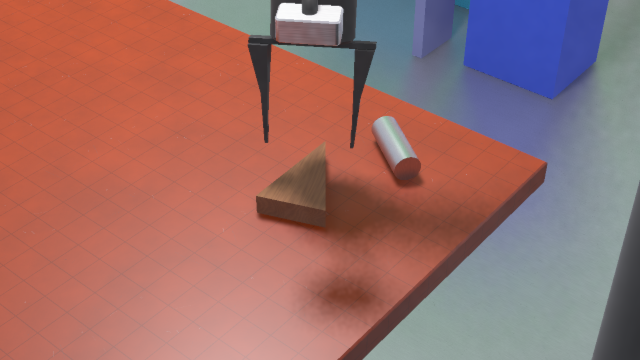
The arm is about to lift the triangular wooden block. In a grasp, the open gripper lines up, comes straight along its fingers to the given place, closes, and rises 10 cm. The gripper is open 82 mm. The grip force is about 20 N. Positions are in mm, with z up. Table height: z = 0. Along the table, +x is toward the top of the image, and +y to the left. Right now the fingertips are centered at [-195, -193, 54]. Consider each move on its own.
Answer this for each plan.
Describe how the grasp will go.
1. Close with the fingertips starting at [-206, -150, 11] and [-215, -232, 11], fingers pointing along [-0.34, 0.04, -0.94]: It's held firmly, and lifts cleanly.
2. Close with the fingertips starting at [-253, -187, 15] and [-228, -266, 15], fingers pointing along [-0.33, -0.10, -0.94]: A finger hits the triangular wooden block on the way in.
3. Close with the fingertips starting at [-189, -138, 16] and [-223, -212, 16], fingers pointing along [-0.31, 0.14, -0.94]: It's held firmly, and lifts cleanly.
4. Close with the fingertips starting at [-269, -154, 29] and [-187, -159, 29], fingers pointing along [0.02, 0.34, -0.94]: The fingers miss it, and close on air.
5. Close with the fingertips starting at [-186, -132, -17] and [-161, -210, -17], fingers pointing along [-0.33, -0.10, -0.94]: A finger hits the triangular wooden block on the way in.
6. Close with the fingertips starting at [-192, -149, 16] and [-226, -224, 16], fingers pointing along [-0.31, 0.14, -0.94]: It's held firmly, and lifts cleanly.
